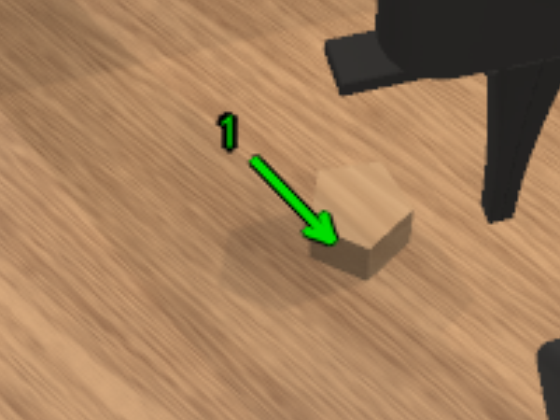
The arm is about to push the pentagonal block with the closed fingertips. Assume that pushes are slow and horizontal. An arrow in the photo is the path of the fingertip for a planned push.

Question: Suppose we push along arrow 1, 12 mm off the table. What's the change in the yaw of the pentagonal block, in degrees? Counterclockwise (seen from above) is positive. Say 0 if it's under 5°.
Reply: 30
